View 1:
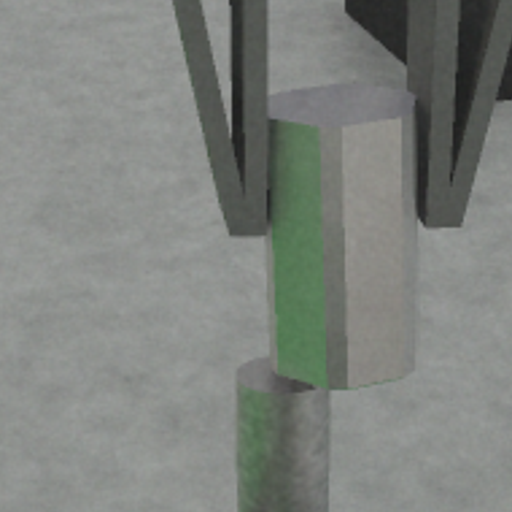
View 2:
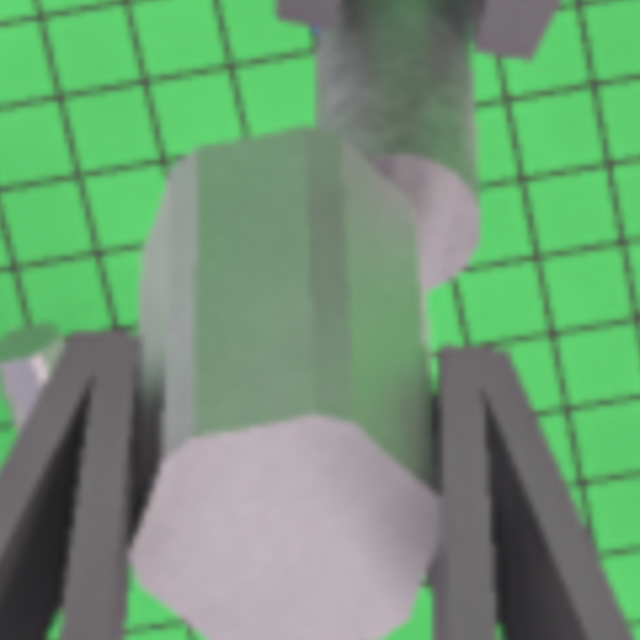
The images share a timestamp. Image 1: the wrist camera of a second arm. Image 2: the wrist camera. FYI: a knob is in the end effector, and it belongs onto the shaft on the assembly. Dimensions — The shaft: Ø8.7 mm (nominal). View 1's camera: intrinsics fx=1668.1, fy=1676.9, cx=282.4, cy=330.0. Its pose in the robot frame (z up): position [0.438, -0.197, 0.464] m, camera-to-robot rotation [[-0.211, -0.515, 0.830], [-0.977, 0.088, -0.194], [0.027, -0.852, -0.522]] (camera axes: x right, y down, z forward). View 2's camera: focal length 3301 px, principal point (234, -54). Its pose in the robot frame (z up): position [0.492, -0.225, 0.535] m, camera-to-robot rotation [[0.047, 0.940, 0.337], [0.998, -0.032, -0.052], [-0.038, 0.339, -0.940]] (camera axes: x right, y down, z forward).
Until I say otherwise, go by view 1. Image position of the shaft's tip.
(282, 374)

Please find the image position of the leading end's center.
(345, 359)

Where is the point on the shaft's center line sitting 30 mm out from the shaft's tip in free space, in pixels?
(282, 46)

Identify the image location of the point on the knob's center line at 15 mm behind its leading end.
(341, 203)

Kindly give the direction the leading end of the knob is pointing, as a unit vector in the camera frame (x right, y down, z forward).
[0.04, 0.92, 0.39]

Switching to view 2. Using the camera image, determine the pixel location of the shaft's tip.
(395, 225)

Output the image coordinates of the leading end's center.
(280, 238)

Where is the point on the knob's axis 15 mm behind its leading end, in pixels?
(284, 419)

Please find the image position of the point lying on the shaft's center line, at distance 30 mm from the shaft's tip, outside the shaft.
(399, 616)

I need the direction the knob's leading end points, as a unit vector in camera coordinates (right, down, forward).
[0.00, -0.49, 0.87]

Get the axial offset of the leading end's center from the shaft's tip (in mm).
0.9

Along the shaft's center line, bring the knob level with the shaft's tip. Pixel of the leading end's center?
(280, 228)

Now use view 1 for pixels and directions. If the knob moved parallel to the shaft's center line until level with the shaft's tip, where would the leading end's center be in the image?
(345, 368)
